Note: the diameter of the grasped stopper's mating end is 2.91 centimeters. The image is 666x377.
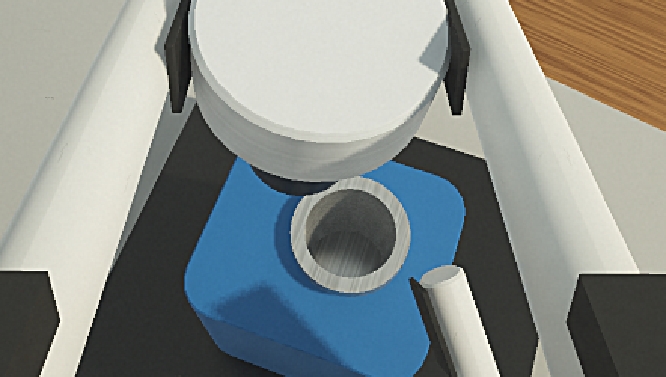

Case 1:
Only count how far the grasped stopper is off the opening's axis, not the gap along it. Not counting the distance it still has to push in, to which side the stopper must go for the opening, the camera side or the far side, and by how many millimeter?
To the far side, 11 mm.

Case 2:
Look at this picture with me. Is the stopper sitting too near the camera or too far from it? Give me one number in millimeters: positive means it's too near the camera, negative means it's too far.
+11 mm

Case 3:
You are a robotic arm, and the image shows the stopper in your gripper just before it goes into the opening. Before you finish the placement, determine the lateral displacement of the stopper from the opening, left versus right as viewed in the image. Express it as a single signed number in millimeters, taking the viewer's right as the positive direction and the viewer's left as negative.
-14 mm

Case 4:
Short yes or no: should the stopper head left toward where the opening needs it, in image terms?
No

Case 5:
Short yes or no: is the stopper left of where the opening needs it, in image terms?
Yes

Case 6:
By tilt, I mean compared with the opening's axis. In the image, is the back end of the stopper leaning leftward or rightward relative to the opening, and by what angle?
Rightward, 6°

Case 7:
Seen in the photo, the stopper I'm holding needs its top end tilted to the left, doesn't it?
Yes
